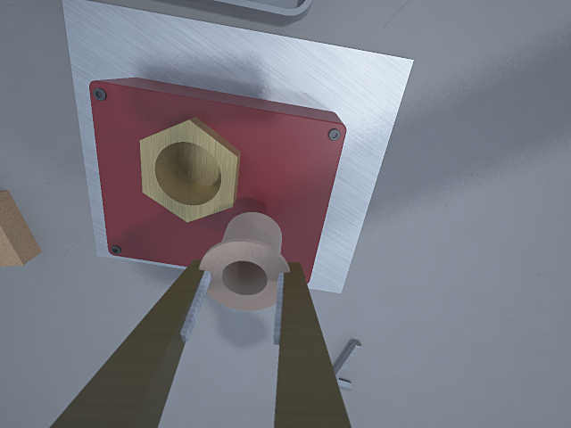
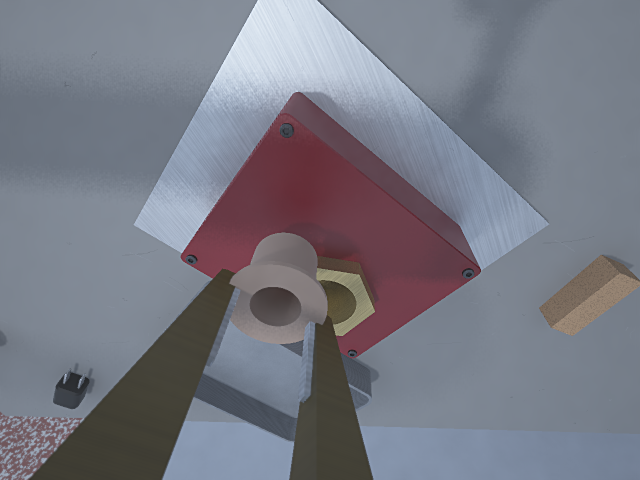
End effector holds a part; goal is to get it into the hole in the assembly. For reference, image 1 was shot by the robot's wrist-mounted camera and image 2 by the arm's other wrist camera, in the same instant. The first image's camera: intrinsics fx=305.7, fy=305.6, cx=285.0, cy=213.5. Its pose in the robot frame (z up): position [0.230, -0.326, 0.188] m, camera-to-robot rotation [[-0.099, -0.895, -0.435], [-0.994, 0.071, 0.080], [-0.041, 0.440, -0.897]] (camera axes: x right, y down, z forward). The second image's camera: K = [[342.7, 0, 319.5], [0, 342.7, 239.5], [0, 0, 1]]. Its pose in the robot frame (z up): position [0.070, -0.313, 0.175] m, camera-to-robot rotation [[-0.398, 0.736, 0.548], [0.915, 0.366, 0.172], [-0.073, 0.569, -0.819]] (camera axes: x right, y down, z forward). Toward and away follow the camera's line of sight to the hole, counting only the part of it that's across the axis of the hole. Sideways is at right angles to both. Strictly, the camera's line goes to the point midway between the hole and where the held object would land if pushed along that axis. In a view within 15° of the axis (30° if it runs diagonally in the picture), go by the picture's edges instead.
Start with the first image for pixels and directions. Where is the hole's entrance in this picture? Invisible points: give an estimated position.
[188, 175]
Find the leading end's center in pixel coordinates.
[253, 236]
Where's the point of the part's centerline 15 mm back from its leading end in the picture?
[249, 256]
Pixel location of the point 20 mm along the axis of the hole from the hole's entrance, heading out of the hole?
[172, 190]
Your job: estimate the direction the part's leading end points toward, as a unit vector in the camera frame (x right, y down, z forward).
[0.04, -0.51, 0.86]
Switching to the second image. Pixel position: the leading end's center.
[285, 260]
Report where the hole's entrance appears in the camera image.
[325, 303]
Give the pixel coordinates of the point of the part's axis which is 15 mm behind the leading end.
[280, 282]
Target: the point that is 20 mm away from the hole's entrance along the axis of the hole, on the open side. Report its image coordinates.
[322, 335]
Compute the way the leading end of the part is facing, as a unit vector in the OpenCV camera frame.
[0.04, -0.51, 0.86]
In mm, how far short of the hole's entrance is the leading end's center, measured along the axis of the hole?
13.3 mm
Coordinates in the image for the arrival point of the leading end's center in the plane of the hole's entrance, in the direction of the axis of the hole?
[290, 241]
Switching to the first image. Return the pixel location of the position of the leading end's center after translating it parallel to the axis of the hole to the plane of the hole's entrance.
[257, 223]
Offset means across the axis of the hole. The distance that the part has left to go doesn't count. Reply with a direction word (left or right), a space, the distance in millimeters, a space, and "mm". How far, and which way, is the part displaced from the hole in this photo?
right 40.4 mm
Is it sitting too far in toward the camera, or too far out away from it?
Too far out away from it
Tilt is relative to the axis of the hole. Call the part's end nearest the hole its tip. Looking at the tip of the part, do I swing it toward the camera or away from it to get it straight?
Away
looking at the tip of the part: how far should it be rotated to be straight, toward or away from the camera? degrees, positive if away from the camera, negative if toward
+4°
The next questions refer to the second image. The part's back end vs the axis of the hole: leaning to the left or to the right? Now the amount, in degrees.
1 deg right
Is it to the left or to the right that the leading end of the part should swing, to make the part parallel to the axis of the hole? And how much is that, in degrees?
1 deg right
